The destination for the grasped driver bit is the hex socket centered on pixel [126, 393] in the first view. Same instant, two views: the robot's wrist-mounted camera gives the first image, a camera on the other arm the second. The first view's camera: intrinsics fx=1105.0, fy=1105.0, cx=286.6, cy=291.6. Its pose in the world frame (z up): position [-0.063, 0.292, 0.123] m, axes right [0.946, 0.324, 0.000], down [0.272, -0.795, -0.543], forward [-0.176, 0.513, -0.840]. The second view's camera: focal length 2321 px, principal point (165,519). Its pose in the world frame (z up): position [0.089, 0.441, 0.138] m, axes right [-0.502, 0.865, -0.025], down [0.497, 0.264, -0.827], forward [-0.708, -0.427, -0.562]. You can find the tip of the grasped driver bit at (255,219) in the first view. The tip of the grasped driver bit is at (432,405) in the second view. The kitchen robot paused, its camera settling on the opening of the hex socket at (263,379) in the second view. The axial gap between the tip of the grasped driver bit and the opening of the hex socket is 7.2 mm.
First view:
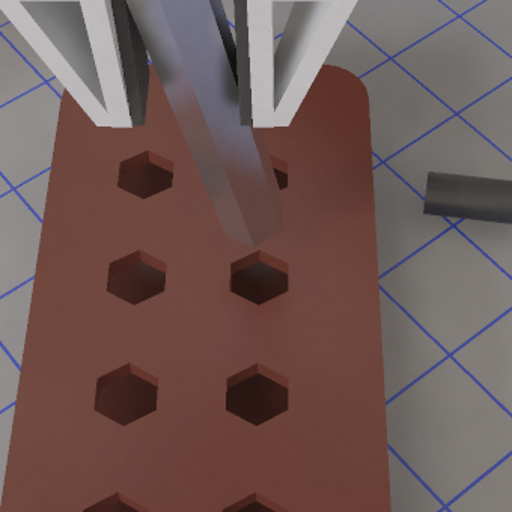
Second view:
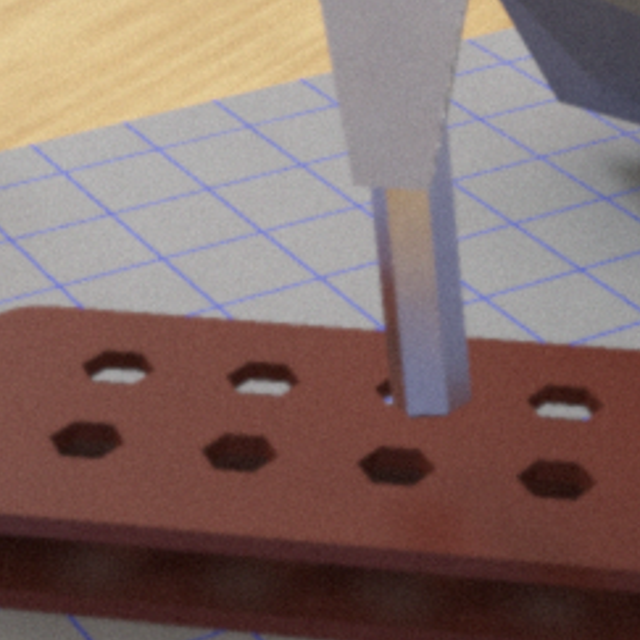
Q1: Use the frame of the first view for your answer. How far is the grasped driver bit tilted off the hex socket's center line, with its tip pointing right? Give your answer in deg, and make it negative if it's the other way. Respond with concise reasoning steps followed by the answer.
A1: Tip at (255,219)
30 mm back along its center line: (199,66)
If it were straight, that would be at (247,29)
The difference has a component of 53.6 px left
At about 10.7 px/mm, that's 53.6 / 10.7 = 5.0 mm
Its back end leans asin(5.0 / 30) = 10° that way, so its tip points right
Answer: +10
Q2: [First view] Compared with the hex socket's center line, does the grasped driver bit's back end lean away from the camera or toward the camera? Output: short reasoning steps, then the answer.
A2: If it were straight, the grasped driver bit would be seen about 37° from end-on
It's seen about 30° from end-on
Its back end leans 37 - 30 = 7° toward the camera, so its tip points away from the camera
Answer: toward
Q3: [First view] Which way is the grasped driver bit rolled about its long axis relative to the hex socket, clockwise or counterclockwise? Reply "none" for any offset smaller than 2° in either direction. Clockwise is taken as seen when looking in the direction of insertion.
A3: none
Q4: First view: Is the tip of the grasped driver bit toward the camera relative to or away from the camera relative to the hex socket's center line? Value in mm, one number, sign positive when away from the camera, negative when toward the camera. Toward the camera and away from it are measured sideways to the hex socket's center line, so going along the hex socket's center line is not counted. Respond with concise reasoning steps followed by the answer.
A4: The first view: tip at (255,219), hex socket at (126,393)
The second view: tip at (432,405), hex socket at (263,379)
Let g be the gap along the axis, d the offset away from the first view's camera, and s the offset to the right in the first view
s ≈ 17.3 mm
In the first view it looks 15.7 mm out along the axis: 0.48 g + 0.87 d - 0.12 s = 15.7
In the second view it looks -2.7 mm out along the axis: 0.86 g - 0.51 s = -2.7
Solving: g = 7.1 mm, d = 16.5 mm
Answer: +16.5
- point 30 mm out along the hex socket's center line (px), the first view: (85,239)
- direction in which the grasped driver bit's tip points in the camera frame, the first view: [0.15, 0.41, 0.90]
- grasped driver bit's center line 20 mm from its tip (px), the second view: (413,211)
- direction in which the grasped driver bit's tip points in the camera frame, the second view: [0.13, 0.90, 0.41]
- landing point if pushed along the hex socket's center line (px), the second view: (429,466)
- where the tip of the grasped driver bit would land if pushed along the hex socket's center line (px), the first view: (256,254)
